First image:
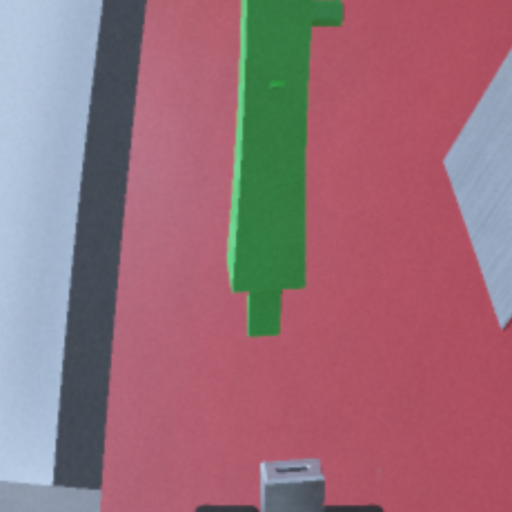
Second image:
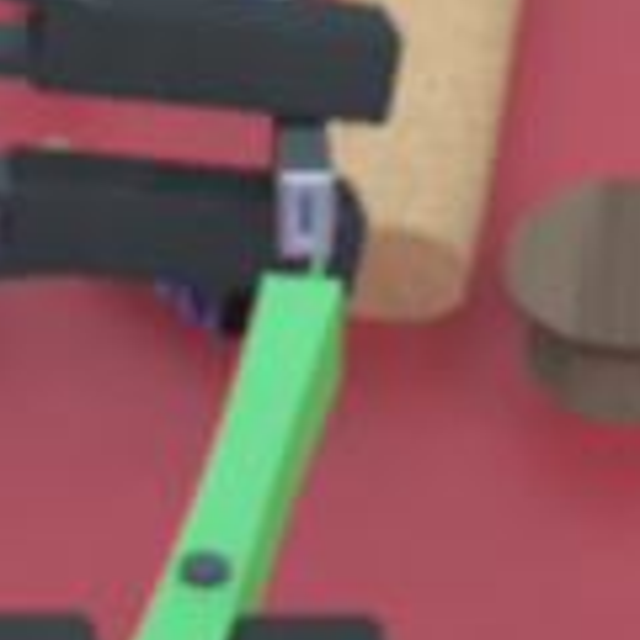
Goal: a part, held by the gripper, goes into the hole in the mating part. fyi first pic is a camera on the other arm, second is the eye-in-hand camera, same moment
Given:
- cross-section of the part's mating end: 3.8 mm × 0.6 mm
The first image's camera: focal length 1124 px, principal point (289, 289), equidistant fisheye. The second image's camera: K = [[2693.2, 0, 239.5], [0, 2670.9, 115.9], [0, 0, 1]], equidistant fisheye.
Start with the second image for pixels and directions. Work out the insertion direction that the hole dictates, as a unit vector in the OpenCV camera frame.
[-0.02, -0.37, 0.93]

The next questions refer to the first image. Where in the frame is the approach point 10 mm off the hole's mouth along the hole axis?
(294, 402)

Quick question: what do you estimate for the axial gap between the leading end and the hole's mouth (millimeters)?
19.6 mm

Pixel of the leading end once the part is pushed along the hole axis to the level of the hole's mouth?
(262, 471)

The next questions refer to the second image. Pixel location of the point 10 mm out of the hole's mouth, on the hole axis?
(312, 268)

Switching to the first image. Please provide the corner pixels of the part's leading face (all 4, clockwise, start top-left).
(246, 334), (279, 332), (280, 335), (247, 337)

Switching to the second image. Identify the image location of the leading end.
(319, 277)

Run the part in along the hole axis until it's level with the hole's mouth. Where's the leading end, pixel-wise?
(307, 175)

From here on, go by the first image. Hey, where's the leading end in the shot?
(263, 334)

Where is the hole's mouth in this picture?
(292, 468)

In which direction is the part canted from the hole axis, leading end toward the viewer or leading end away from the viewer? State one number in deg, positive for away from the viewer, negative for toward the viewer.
+10.6

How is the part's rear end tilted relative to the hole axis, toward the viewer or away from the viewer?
toward

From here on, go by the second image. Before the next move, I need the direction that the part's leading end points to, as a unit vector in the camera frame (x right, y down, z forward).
[0.16, -0.36, 0.92]

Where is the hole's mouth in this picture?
(306, 217)

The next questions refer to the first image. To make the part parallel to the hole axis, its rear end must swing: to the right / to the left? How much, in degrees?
left, 1.4°

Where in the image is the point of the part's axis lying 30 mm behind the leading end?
(272, 104)

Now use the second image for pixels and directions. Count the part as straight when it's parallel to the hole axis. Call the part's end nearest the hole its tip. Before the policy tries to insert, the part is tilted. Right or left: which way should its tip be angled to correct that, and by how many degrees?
Left, 10.6 degrees

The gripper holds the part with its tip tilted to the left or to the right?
The tip is tilted to the right.
